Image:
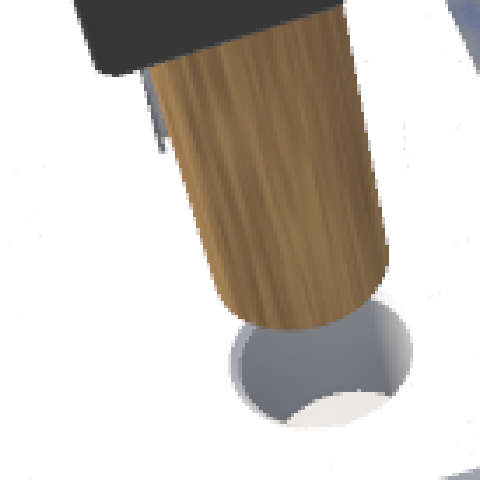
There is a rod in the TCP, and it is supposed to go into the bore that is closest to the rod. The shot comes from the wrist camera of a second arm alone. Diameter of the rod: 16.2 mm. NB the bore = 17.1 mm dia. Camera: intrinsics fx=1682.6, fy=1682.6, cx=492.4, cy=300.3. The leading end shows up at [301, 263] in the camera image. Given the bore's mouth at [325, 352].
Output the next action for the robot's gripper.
It's lined up and straight, so guide it straight in.

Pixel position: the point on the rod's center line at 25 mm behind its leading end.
[250, 53]

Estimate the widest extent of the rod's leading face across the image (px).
177 px

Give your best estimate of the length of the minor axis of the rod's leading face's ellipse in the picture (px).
126 px

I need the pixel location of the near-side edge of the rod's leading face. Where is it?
[316, 327]

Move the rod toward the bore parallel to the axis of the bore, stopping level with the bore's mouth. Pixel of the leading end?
[323, 353]

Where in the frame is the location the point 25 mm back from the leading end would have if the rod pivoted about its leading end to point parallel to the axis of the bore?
[250, 53]

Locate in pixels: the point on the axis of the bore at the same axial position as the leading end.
[303, 262]
